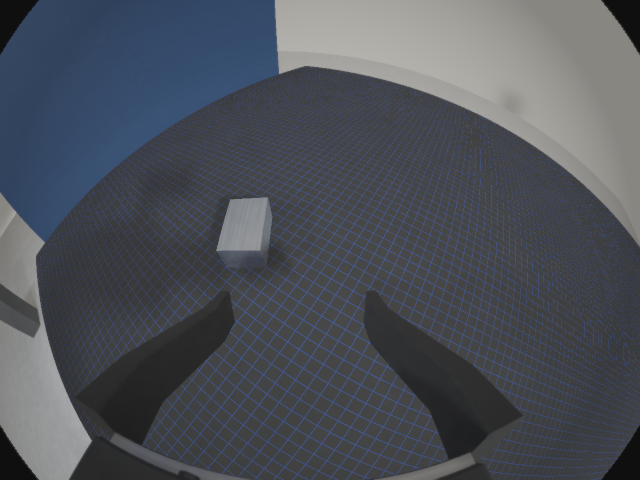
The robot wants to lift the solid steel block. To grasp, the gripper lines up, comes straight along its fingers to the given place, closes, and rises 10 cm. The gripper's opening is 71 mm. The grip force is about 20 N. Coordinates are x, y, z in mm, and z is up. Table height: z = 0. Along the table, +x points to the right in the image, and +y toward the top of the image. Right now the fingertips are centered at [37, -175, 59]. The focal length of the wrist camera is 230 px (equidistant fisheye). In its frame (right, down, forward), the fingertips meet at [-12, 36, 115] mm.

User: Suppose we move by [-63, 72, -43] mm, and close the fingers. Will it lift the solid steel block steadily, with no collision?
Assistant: Yes.

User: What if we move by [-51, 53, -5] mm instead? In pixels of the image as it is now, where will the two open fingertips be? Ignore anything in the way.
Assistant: [184, 234] and [277, 232]

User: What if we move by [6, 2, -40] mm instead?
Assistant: [259, 322] and [362, 322]
